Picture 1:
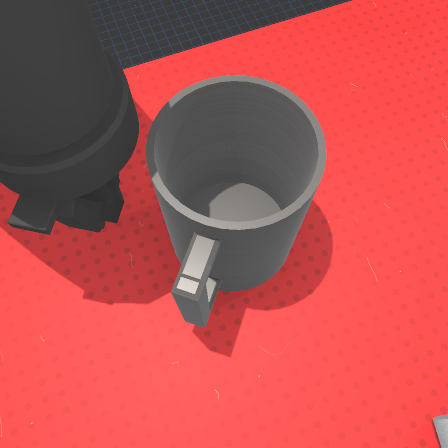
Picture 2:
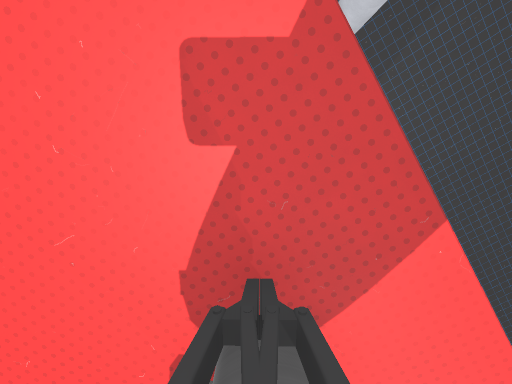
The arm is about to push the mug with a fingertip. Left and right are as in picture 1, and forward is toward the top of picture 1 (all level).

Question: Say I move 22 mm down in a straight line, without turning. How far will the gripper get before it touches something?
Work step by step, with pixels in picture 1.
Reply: Path of the gripper's tip: [109, 209] to [117, 223]
Height above the table: 15 mm to -7 mm
After 16 mm, a finger hits the table at [103, 217].
Answer: About 16 mm
